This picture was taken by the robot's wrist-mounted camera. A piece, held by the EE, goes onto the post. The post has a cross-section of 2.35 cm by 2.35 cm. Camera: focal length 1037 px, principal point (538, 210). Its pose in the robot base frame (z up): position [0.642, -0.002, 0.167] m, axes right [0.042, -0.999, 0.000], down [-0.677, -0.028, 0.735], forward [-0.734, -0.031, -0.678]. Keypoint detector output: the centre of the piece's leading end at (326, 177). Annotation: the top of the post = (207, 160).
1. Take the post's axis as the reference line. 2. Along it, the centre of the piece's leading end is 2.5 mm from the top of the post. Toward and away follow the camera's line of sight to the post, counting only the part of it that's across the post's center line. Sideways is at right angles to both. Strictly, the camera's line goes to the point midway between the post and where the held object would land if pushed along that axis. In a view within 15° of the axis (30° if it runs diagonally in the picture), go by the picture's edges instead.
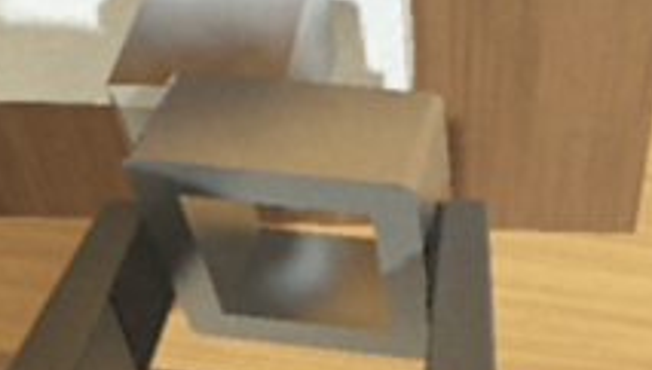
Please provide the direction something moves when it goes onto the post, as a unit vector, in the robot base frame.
[0.00, 0.00, -1.00]
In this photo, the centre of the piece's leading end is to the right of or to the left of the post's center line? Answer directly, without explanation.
Right
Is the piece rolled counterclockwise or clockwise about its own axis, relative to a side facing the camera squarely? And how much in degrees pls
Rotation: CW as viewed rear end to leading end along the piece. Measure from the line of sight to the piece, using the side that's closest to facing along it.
Counterclockwise, 23°
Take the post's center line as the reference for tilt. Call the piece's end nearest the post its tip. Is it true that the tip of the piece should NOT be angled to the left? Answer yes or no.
no
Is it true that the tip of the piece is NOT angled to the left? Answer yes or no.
yes
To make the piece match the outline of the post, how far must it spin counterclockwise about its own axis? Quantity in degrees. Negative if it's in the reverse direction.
-2
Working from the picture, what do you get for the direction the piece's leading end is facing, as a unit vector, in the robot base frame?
[0.01, -0.13, -0.99]
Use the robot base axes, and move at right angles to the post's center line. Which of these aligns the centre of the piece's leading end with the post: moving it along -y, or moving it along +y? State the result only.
+y
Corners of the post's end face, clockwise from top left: (120, 106), (267, 111), (286, 209), (153, 205)
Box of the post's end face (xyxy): [120, 106, 286, 209]
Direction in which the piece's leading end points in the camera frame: [0.13, -0.73, 0.67]
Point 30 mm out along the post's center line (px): (154, 334)
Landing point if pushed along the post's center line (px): (328, 165)
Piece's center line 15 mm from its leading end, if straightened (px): (310, 259)
